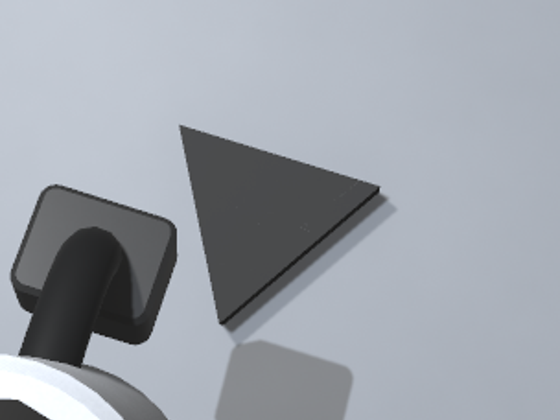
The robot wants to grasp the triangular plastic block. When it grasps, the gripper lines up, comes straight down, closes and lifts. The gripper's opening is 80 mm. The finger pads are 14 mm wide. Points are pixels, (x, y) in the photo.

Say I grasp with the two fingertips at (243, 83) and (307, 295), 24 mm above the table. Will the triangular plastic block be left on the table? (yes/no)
yes
